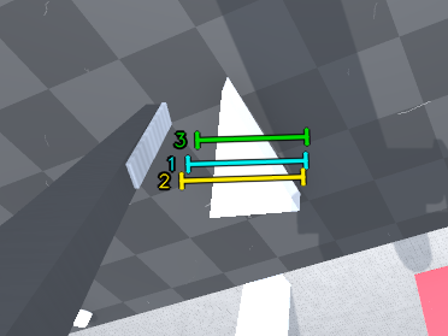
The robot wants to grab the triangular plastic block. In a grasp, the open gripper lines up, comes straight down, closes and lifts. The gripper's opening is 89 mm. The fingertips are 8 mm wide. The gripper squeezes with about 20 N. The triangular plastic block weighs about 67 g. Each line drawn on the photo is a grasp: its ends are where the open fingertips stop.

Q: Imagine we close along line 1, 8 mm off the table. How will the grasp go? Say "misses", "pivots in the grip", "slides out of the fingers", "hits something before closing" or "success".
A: success
